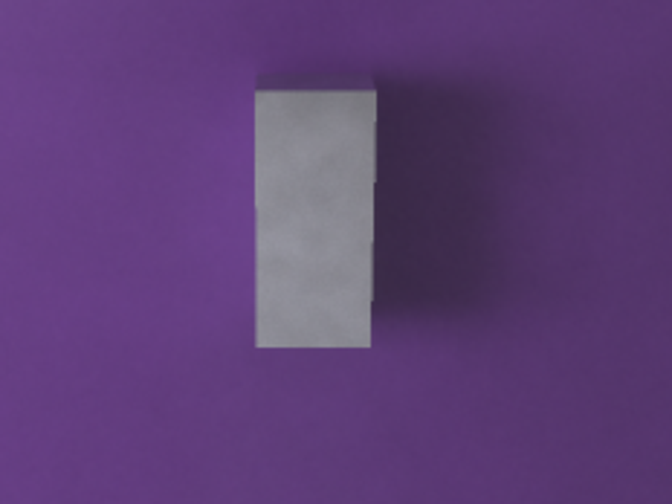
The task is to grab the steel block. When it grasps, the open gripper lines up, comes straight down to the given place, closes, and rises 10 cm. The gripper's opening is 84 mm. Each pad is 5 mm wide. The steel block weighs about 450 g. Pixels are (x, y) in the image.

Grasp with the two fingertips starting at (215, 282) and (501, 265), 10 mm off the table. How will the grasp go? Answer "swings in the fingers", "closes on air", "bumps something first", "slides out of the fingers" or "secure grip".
secure grip
